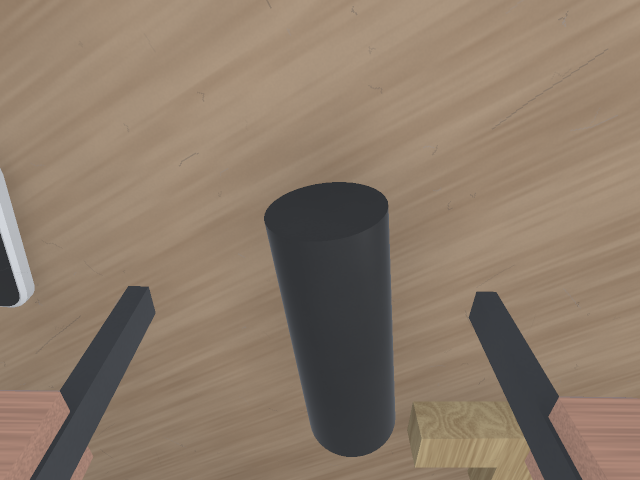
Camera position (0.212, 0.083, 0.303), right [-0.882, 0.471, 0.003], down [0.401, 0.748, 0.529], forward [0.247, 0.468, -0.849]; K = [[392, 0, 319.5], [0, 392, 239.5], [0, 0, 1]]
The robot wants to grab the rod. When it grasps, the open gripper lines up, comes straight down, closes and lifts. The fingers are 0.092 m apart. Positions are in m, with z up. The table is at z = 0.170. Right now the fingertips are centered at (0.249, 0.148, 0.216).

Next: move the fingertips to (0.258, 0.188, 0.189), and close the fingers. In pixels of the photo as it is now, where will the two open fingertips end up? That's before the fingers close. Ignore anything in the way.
(226, 328) and (455, 331)

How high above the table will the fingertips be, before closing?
0.019 m

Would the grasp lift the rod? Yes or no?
Yes

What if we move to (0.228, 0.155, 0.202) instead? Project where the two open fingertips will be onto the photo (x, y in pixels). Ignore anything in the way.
(236, 258) and (527, 262)

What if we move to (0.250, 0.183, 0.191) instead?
(233, 316) and (472, 320)

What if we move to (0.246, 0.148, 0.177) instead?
(197, 225) and (445, 230)
